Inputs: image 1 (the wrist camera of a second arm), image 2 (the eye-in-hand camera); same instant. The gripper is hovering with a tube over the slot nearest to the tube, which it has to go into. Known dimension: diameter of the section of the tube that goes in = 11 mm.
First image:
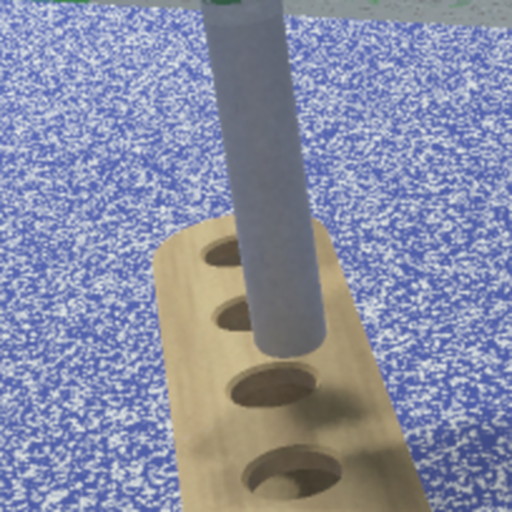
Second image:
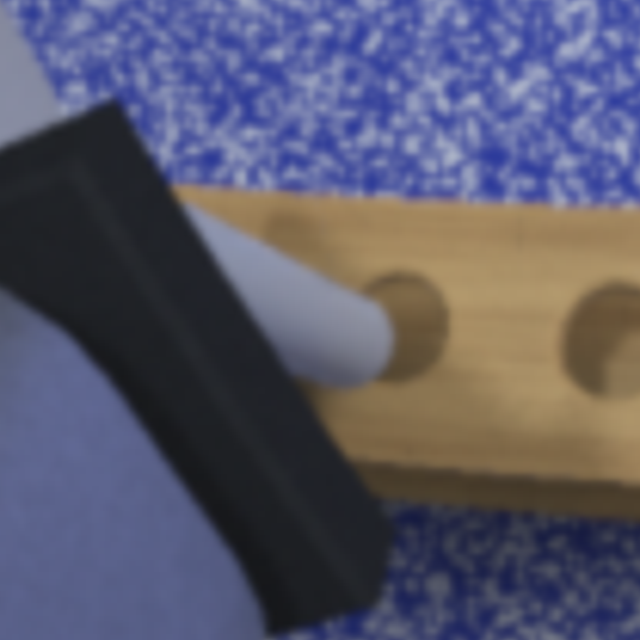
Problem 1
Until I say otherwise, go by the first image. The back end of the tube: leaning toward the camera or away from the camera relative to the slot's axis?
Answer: Toward
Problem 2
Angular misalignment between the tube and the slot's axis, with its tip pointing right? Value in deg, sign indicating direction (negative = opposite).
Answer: -1
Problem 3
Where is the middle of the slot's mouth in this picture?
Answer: [272, 384]
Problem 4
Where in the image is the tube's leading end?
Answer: [291, 341]
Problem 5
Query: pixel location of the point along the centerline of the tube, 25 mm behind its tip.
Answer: [268, 188]
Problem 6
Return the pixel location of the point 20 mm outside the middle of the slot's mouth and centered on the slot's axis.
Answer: [252, 264]
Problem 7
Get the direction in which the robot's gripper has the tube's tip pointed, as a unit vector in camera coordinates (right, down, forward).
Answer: [0.14, 0.88, 0.45]
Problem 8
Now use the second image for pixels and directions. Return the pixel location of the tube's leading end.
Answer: [351, 344]
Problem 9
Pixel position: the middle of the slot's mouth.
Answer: [390, 327]
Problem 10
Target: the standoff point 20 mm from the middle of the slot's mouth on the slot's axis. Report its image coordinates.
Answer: [320, 286]
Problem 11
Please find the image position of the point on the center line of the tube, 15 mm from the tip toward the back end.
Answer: [291, 316]
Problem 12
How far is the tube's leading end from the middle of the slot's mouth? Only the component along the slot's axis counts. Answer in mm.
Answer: 7.1 mm
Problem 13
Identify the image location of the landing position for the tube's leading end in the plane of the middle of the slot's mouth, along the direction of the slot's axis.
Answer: [375, 356]
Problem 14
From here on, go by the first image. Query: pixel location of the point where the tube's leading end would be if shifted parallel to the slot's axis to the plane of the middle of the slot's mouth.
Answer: [298, 383]
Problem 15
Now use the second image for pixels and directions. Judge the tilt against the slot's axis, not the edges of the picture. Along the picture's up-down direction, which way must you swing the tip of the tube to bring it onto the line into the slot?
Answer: Downward
